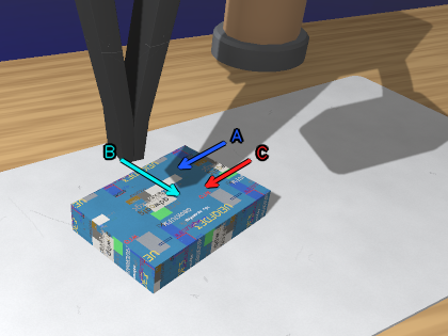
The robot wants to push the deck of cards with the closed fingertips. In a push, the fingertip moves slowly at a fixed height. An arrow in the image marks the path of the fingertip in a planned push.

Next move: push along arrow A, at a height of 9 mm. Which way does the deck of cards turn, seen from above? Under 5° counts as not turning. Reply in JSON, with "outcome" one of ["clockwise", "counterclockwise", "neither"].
{"outcome": "counterclockwise"}
